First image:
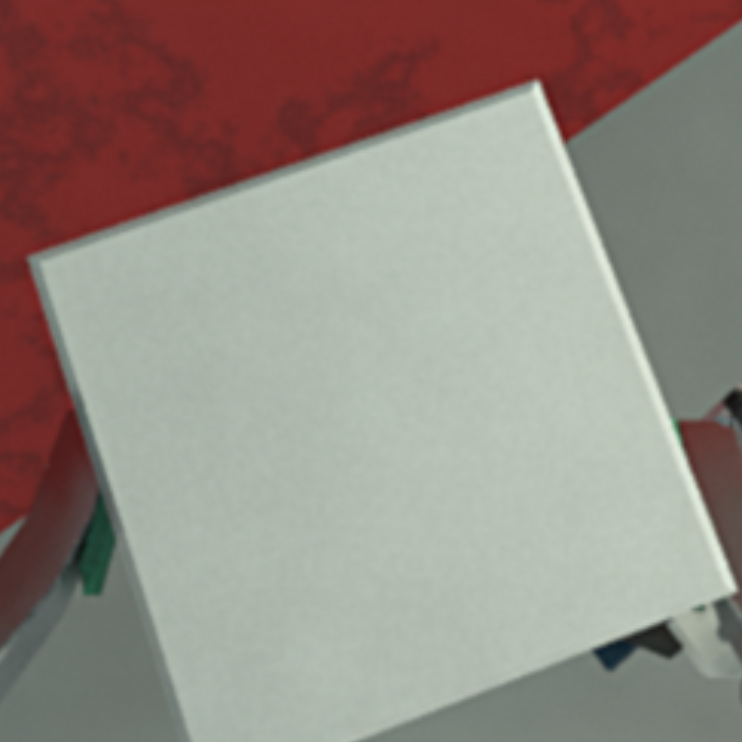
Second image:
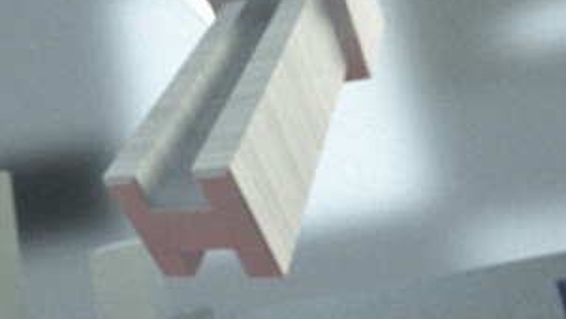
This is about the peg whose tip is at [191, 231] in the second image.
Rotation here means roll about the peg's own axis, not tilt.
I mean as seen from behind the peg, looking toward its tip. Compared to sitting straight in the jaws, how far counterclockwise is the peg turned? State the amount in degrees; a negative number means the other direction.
22
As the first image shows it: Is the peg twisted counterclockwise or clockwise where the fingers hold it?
counterclockwise
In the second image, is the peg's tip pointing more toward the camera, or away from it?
toward
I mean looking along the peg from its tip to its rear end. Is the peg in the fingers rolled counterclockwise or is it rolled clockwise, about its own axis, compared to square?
clockwise
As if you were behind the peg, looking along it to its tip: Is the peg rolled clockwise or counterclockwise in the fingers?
counterclockwise
